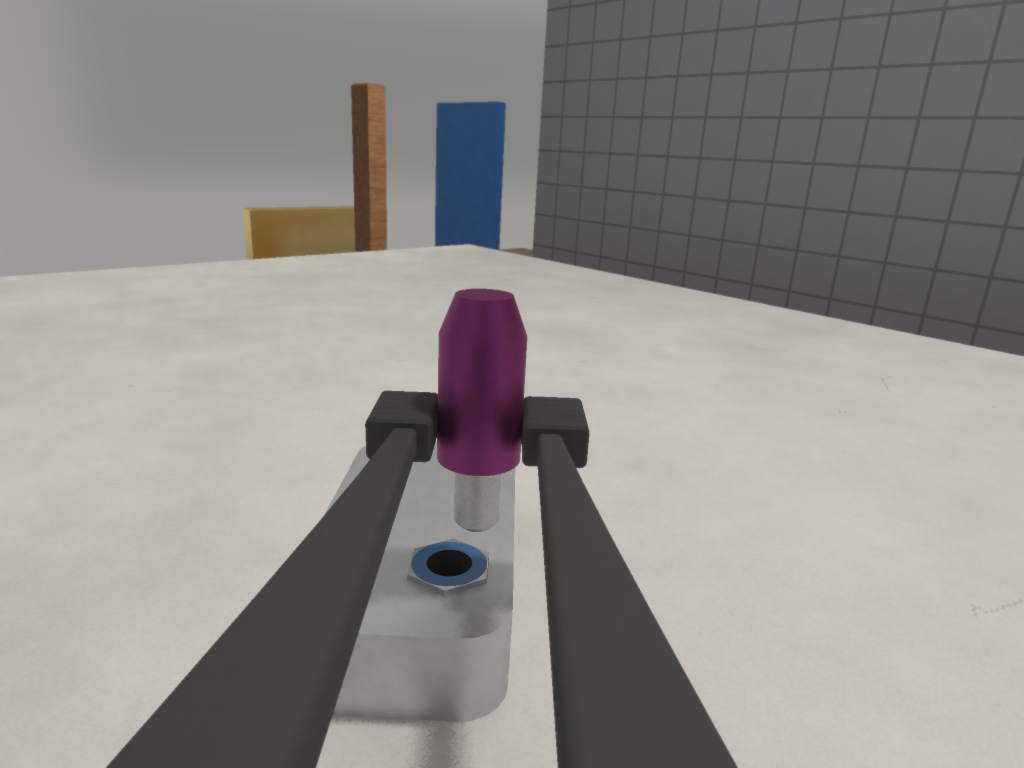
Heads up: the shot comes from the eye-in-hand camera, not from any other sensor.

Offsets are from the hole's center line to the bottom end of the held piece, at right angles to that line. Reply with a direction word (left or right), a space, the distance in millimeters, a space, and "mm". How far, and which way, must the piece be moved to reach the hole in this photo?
left 5 mm

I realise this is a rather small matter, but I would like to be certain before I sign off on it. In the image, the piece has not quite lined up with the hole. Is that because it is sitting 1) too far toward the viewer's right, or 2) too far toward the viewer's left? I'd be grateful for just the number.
1

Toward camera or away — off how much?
1 mm toward the camera.
